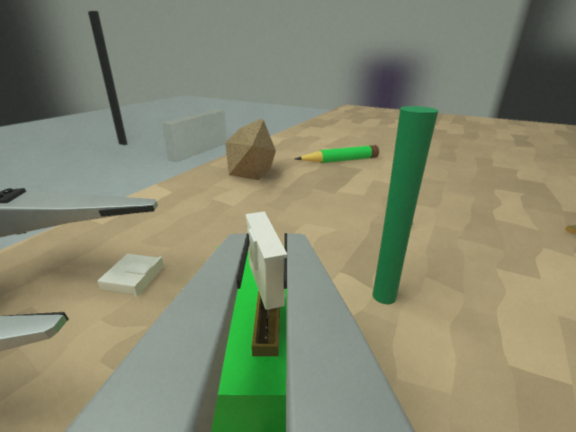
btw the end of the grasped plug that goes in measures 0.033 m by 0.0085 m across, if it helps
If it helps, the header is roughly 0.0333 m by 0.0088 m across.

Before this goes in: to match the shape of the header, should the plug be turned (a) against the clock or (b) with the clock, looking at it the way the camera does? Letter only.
b
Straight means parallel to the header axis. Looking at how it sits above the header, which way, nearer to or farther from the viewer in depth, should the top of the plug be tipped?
Away from the viewer
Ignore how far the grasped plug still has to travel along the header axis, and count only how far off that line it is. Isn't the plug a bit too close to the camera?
No
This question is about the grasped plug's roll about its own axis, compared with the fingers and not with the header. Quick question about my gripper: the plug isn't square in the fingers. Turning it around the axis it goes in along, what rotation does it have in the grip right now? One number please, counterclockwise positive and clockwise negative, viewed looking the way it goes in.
18°
